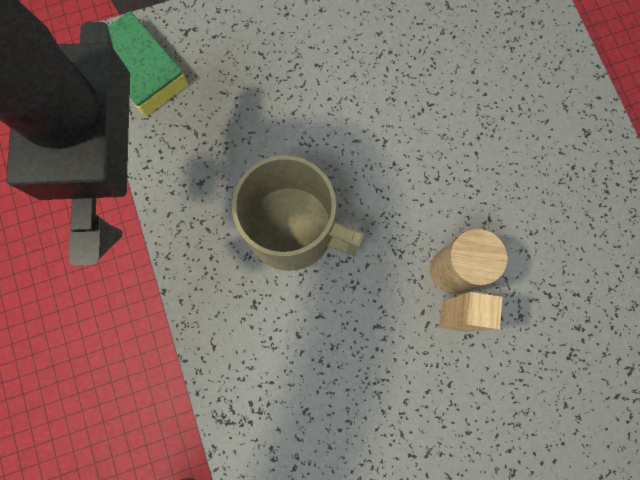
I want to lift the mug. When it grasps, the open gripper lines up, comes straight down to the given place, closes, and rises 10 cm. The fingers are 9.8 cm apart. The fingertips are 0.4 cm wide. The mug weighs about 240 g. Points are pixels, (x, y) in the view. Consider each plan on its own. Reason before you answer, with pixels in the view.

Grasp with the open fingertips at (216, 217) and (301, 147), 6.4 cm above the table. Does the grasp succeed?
Way in: clear.
The fingers overlap it by 2.5 cm from their tips.
They meet a corner or a slope.
That's too steep for friction to hold.
Answer: No

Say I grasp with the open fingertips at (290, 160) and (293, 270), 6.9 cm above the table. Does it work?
Way in: clear.
The fingers overlap it by 2.0 cm from their tips.
Width at the pads: 8.5 cm
Once gripped, the pads press on it head-on.
Weight: about 240 g
Center of mass: (293, 221), 0.2 cm horizontally from the middle of where it's gripped
The pads can hold that.
Answer: Yes.
